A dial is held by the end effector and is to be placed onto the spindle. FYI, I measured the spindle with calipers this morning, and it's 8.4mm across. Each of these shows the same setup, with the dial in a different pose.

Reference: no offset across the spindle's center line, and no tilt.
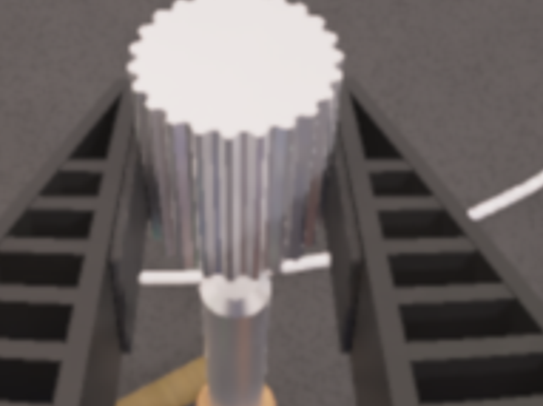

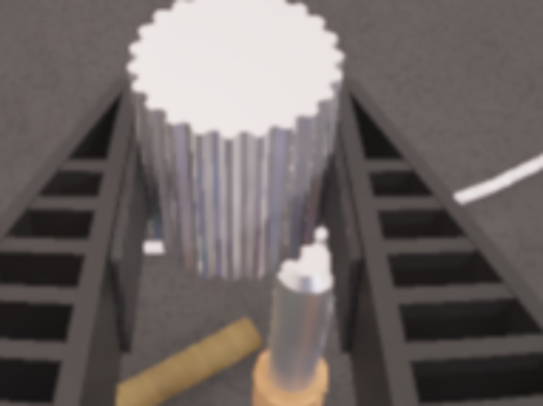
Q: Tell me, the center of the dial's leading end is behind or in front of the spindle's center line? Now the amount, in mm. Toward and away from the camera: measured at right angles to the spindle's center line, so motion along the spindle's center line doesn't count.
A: In front, 6 mm

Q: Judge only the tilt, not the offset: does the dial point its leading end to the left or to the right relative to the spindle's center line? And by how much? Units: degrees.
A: Right, 1 deg

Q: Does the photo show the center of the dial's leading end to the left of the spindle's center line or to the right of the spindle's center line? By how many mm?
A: Left, 9 mm
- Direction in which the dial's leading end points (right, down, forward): [0.00, 0.74, 0.68]

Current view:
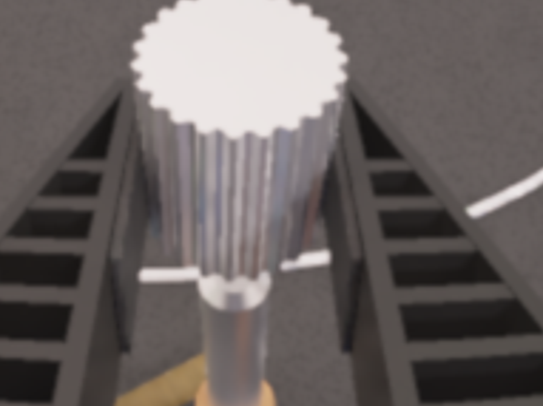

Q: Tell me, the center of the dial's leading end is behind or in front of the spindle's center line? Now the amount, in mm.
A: 0 mm

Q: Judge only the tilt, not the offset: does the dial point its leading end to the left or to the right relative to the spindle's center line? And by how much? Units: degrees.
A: Left, 1 deg

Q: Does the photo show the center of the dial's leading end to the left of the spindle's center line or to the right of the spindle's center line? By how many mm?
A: 0 mm
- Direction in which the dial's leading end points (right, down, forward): [-0.02, 0.74, 0.67]
